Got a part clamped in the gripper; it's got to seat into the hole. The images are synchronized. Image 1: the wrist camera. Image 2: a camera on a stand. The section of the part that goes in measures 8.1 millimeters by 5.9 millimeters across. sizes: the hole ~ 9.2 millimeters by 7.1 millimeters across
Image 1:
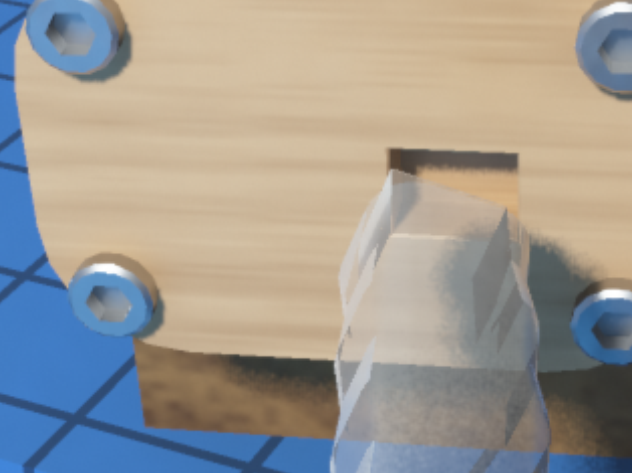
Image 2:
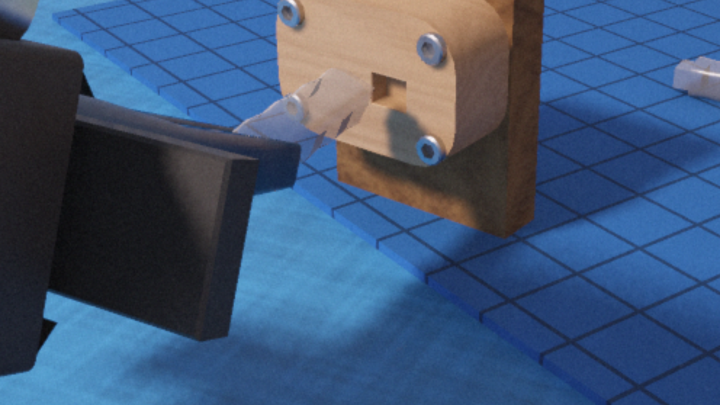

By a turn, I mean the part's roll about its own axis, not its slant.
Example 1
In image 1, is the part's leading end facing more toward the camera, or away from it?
Away

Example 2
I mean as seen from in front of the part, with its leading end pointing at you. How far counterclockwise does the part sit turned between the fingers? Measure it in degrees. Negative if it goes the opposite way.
23

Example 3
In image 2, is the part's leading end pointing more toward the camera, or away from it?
Away

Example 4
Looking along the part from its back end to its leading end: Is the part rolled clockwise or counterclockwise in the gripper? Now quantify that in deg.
Clockwise, 23°
